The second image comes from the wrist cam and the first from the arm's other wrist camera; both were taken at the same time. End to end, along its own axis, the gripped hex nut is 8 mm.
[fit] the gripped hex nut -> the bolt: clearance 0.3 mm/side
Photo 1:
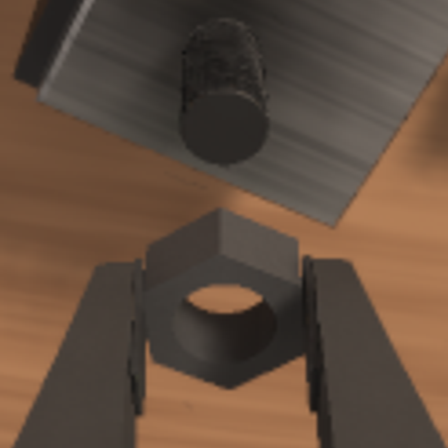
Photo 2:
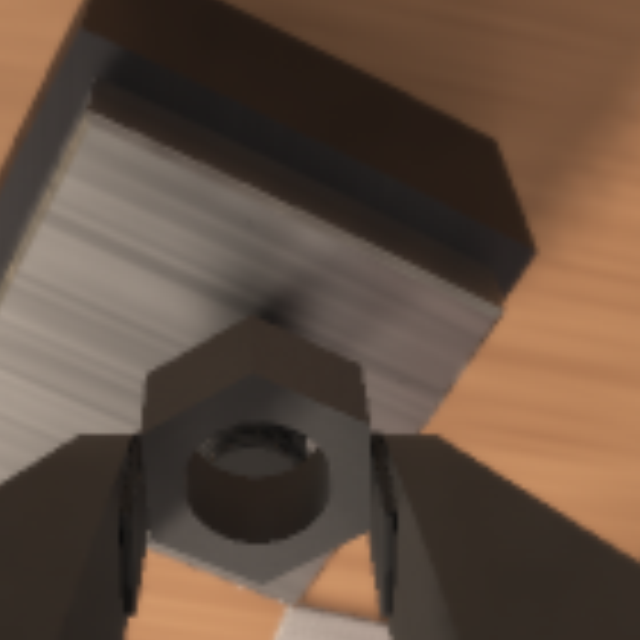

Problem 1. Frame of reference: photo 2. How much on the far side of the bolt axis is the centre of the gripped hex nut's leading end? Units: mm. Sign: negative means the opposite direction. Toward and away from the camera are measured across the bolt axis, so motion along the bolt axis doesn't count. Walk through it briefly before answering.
Photo 2: leading end at (256, 419), bolt at (252, 491)
Photo 1: leading end at (224, 275), bolt at (224, 129)
Let g be the gap along the axis, d the offset away from photo 2's camera, and s the offset to the right in photo 2
s ≈ 0.3 mm
In photo 2 it looks -5.4 mm out along the axis: 0.59 g + 0.81 d = -5.4
In photo 1 it looks 15.9 mm out along the axis: 0.5 g - 0.87 d - 0.01 s = 15.9
Solving: g = 8.9 mm, d = -13.2 mm
Answer: -13.2
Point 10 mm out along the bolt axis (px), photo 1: (226, 177)
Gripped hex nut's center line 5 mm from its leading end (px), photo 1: (224, 304)
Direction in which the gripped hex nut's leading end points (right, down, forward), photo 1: [-0.02, -0.44, 0.90]
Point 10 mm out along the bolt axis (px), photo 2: (252, 564)
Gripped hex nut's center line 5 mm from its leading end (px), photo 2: (257, 456)
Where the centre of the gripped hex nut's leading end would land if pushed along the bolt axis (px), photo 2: (256, 359)
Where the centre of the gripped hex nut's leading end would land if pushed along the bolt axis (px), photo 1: (223, 228)
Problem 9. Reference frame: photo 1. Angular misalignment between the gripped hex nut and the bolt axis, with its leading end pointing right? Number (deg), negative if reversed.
1
